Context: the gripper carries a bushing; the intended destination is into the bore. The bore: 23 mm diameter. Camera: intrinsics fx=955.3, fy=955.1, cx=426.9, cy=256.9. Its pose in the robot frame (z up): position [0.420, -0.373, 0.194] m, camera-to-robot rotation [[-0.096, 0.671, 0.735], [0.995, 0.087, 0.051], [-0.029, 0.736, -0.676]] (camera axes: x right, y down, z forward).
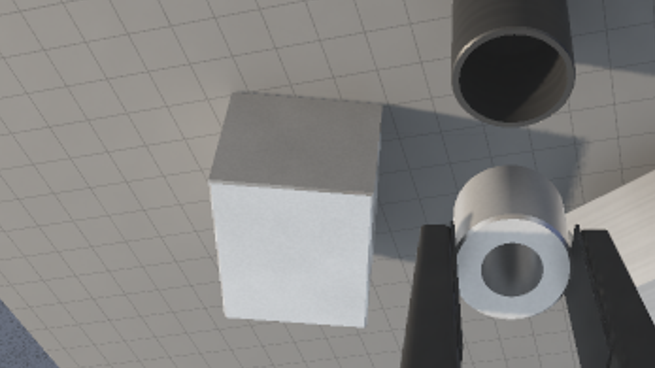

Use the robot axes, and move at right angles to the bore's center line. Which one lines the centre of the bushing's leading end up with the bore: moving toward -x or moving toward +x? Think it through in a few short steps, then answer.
Move to the right ≈ 2.1 mm, along [-0.19, 0.98, 0.00]
Move away from the viewer ≈ -6.2 mm, along [0.98, 0.19, 0.00]
x: 2.1 × -0.19 + -6.2 × 0.98 = -6.5 mm
=> -x

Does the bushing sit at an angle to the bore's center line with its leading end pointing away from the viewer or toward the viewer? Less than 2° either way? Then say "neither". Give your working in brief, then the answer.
If it were straight, the bushing would be seen about 45° from end-on
It's seen about 27° from end-on
Its back end leans 45 - 27 = 18° toward the viewer, so its leading end points away from the viewer
=> away

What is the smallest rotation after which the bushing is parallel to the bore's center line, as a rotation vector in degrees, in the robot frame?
[-3, 18, 0]

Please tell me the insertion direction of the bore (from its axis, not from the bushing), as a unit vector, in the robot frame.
[0.00, 0.00, -1.00]

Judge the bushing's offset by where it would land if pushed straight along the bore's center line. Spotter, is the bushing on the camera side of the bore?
No

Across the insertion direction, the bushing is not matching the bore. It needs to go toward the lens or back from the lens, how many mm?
Toward the lens, 6.2 mm.

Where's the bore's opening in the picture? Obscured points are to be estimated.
[513, 80]

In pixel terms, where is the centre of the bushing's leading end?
[508, 215]

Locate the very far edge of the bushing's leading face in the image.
[511, 263]

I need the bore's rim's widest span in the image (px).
109 px

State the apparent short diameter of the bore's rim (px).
87 px

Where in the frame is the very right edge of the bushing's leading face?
[564, 212]

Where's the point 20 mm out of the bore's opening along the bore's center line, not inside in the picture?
[516, 142]

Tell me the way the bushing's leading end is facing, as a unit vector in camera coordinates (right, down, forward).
[0.05, -0.49, 0.87]

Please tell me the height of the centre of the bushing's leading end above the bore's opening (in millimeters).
34.2 mm

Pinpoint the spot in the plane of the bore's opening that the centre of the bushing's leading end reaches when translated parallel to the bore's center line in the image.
[504, 104]

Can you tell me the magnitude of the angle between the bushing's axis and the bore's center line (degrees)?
18°
